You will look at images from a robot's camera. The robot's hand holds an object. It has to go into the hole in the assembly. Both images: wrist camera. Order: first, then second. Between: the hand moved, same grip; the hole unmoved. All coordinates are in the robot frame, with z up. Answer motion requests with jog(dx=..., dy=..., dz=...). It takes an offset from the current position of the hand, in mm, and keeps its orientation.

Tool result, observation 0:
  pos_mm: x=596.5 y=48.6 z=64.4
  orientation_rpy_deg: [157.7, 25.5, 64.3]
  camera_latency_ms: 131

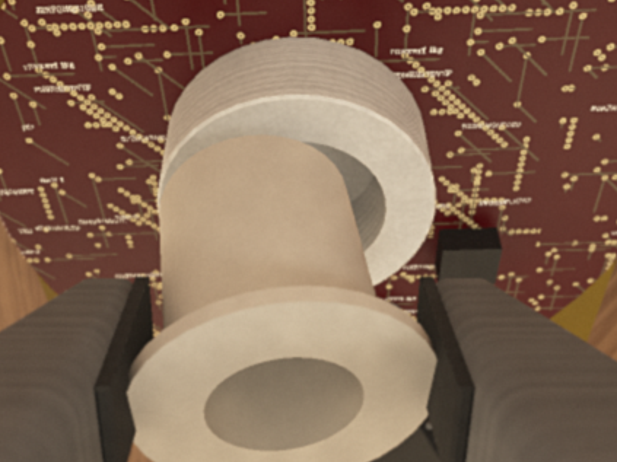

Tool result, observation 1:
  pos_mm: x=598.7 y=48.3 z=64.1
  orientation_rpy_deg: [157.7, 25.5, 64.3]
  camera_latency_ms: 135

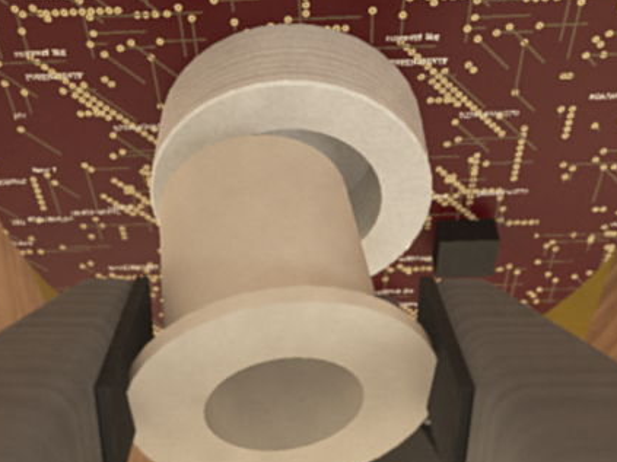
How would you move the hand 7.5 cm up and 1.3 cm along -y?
jog(dx=0.0, dy=-13.0, dz=75.0)
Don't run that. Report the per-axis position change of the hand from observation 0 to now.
x=2.2 y=-0.3 z=-0.3
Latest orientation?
[157.7, 25.5, 64.3]
